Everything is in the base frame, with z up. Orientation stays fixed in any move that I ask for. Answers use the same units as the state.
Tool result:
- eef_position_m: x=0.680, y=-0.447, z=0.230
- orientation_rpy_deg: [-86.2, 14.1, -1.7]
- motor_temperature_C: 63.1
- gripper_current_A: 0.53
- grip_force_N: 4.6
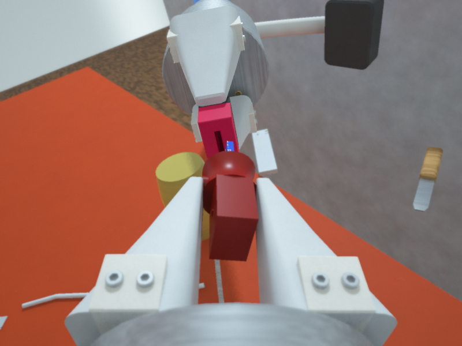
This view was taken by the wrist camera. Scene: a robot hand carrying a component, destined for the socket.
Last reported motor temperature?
63.1 C
